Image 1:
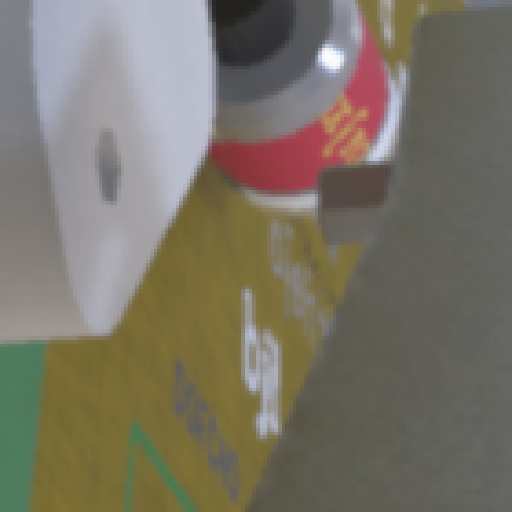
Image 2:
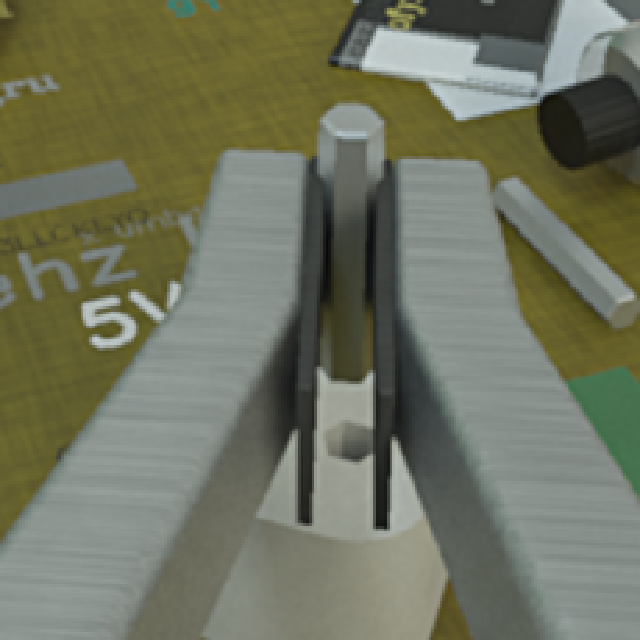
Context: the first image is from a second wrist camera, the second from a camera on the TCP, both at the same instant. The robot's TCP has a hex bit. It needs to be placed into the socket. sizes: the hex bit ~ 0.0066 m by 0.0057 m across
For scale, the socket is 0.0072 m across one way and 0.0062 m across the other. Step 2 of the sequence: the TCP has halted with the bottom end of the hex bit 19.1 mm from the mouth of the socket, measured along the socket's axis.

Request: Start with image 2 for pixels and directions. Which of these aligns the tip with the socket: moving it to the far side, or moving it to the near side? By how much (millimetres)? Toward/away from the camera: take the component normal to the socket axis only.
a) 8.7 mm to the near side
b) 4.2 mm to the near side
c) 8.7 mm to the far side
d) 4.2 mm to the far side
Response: c
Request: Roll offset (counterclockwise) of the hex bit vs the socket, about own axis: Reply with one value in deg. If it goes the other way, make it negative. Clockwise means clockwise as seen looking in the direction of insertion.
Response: 15
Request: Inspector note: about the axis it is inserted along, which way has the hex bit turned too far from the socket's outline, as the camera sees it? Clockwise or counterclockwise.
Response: counterclockwise
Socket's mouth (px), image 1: (108, 164)
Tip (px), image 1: (323, 205)
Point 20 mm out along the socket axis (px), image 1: (346, 143)
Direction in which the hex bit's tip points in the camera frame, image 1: [-0.98, 0.12, 0.18]
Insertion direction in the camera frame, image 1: [-0.98, 0.12, 0.18]
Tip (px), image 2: (346, 367)
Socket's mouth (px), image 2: (350, 441)
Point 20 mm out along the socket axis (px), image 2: (353, 309)
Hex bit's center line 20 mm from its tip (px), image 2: (349, 219)
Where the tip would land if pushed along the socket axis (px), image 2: (343, 496)
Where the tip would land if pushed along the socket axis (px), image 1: (85, 225)
